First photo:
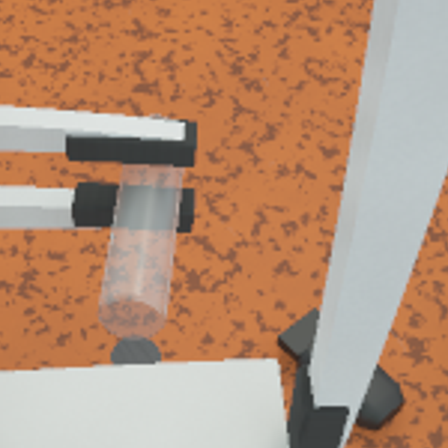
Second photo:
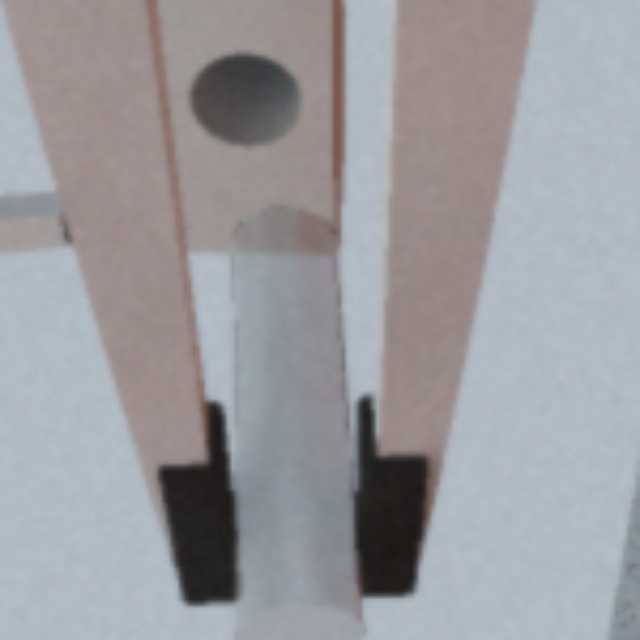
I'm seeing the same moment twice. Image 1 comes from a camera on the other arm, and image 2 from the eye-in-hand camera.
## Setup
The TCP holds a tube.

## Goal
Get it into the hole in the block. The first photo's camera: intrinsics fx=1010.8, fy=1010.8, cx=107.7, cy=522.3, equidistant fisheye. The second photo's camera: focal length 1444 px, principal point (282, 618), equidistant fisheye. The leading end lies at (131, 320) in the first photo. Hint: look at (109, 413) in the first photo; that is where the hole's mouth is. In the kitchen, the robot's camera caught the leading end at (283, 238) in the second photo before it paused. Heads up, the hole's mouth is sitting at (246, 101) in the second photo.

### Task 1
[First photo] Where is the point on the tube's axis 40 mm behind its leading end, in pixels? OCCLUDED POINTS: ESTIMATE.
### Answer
(151, 179)

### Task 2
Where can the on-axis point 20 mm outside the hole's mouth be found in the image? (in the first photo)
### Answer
(105, 318)

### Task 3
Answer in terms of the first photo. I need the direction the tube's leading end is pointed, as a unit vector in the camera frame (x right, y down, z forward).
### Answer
[-0.12, 0.87, -0.47]

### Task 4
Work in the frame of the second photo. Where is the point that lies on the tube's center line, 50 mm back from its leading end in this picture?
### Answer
(299, 597)

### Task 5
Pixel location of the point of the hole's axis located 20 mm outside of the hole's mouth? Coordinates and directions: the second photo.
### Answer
(233, 190)

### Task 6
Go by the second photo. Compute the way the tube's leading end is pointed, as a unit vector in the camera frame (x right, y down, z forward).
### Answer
[-0.03, -0.89, 0.46]

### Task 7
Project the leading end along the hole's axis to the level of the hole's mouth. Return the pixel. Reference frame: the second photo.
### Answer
(294, 130)

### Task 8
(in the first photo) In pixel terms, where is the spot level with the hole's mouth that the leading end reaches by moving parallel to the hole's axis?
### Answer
(137, 429)

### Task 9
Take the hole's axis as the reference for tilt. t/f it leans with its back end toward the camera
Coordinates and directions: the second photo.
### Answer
false

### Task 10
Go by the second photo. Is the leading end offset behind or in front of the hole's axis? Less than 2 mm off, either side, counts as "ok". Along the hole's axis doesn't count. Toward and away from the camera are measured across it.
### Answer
behind

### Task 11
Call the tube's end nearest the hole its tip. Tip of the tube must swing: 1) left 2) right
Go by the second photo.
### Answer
2

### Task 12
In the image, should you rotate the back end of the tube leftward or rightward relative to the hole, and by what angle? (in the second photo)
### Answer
Leftward, 6°
